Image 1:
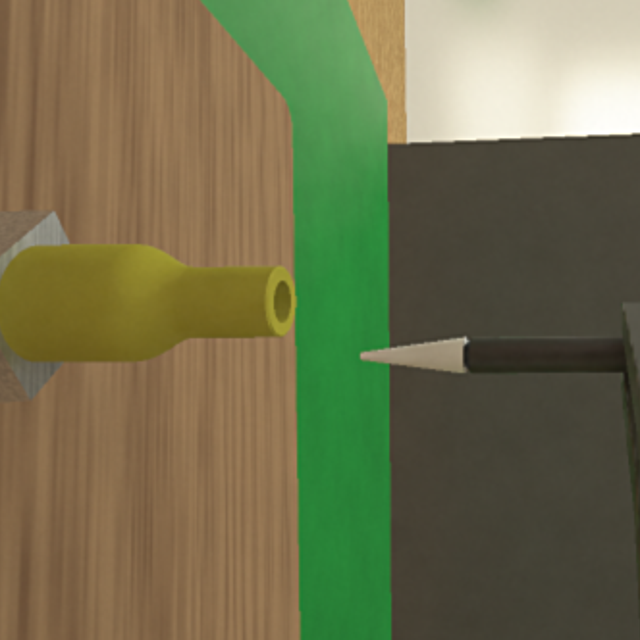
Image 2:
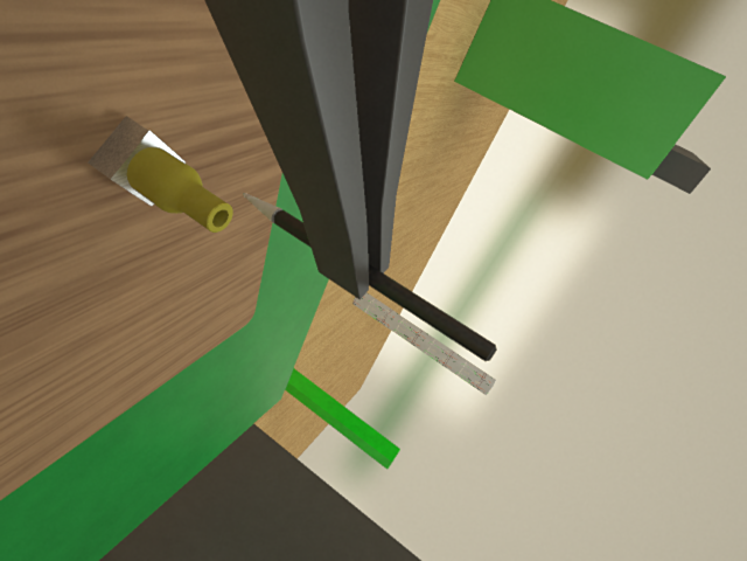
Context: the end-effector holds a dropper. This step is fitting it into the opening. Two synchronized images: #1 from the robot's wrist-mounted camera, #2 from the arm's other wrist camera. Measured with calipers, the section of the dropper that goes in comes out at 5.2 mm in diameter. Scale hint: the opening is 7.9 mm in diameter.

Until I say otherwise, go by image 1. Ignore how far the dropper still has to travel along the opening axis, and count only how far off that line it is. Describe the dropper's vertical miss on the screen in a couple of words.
Too far down
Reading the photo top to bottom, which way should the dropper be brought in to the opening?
Toward the top
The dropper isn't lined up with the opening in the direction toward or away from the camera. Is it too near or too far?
Too near
